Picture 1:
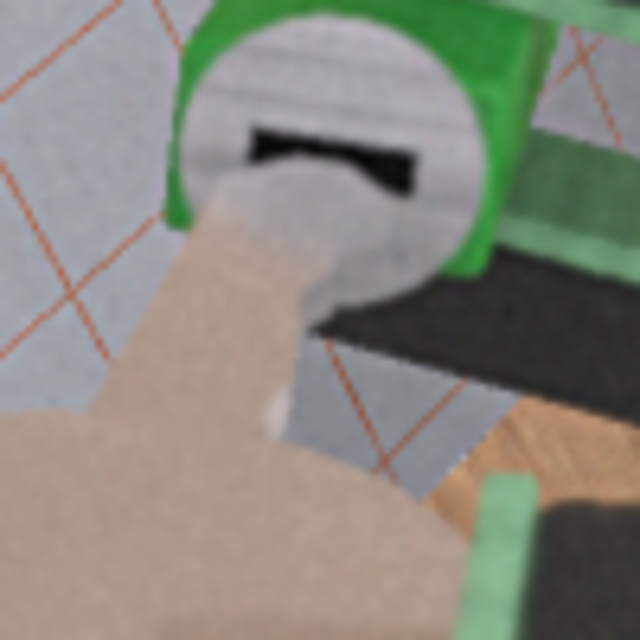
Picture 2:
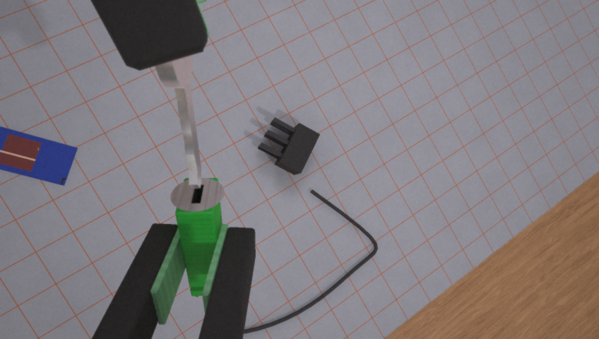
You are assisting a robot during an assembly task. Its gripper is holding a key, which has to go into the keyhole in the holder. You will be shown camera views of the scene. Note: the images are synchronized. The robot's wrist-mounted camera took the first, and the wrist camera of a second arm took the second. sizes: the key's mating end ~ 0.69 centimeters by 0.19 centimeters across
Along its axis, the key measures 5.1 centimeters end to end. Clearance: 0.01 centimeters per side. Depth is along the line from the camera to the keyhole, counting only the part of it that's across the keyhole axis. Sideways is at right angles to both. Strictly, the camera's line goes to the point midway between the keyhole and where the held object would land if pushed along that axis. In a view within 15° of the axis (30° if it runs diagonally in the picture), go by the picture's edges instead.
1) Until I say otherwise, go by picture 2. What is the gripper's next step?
It's lined up and straight, so push it straight in.

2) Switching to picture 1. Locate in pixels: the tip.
(319, 182)

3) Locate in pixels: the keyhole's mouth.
(332, 162)

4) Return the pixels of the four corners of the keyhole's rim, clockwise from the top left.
(250, 124), (420, 151), (413, 199), (244, 172)

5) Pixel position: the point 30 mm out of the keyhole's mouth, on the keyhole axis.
(181, 470)

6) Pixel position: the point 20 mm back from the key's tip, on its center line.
(220, 380)

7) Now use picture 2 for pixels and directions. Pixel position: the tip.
(196, 185)

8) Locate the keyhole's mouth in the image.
(197, 193)

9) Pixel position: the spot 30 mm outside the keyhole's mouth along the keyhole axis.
(181, 78)

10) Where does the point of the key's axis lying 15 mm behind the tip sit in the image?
(189, 132)

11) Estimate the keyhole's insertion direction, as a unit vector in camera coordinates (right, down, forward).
[-0.06, 0.81, 0.59]

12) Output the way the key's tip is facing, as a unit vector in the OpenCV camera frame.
[-0.05, 0.81, 0.58]

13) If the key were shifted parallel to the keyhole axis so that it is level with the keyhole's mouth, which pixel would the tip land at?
(197, 193)

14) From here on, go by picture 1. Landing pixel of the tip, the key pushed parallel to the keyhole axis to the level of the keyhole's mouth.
(329, 162)
